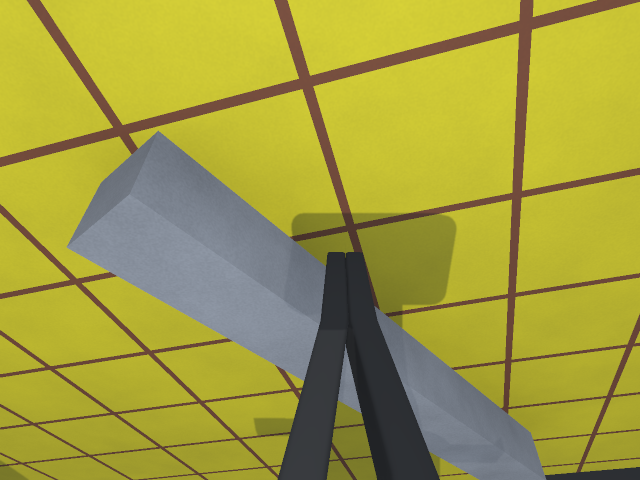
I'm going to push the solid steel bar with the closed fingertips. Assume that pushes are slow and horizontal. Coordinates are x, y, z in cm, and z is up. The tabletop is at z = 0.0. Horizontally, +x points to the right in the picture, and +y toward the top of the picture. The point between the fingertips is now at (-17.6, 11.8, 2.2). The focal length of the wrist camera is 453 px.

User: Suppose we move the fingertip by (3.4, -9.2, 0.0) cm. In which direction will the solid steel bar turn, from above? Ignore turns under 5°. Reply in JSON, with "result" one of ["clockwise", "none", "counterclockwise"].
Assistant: {"result": "none"}
